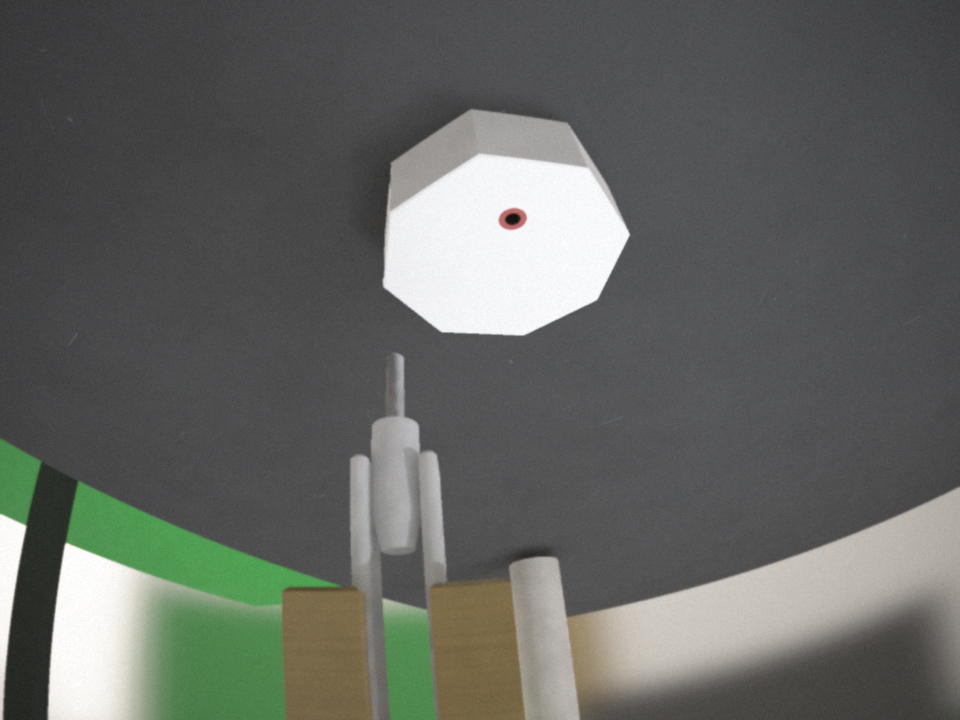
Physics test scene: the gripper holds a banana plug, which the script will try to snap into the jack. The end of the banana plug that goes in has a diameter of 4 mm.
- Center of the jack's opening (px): (512, 219)
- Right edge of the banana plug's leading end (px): (401, 356)
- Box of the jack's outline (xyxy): [504, 212, 520, 225]
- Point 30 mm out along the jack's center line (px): (531, 303)
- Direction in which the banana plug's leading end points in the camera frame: [-0.09, -0.82, 0.57]
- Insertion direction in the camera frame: [-0.10, -0.81, 0.58]
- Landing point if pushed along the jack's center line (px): (395, 247)
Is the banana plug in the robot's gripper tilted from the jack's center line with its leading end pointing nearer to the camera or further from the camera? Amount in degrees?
1° nearer
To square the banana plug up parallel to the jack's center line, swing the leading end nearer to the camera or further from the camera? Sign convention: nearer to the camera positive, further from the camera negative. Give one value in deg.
-1
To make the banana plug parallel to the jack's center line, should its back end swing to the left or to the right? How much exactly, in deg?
1° right
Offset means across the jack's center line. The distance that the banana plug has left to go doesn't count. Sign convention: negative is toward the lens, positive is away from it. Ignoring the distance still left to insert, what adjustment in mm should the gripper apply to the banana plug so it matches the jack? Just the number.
-5.9
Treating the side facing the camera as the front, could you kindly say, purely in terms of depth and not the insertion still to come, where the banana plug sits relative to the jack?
Behind it
